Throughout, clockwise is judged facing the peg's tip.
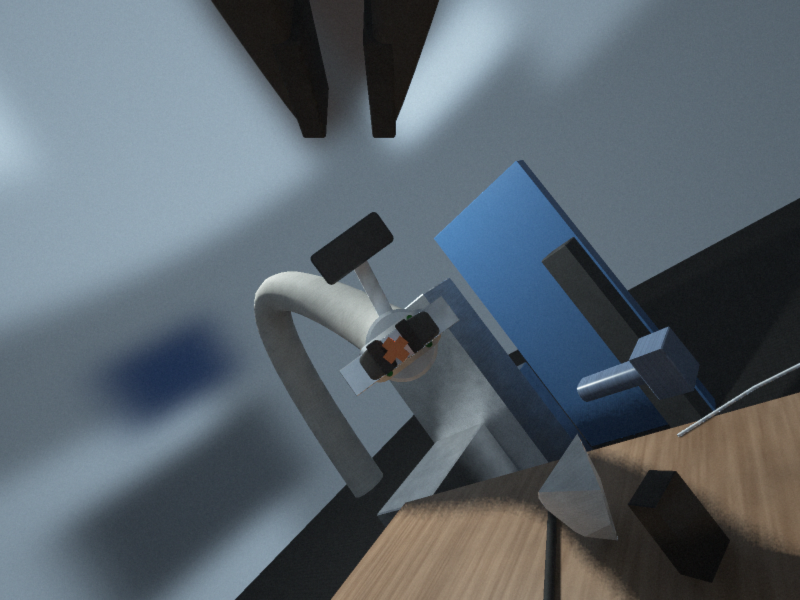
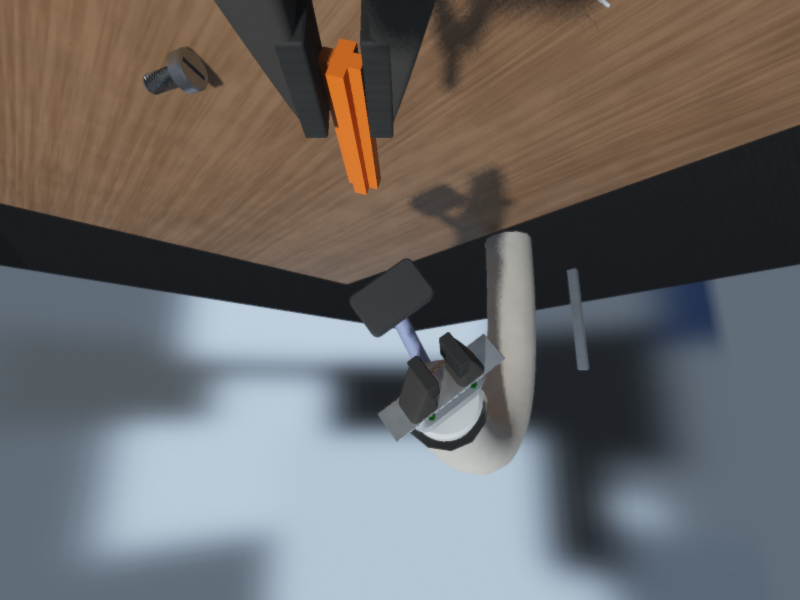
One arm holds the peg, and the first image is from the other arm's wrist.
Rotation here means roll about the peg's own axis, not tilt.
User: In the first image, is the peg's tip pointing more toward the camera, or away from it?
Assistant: Toward
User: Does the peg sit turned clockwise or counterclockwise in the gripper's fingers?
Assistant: Counterclockwise
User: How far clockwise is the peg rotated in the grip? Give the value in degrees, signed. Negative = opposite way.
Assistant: -16
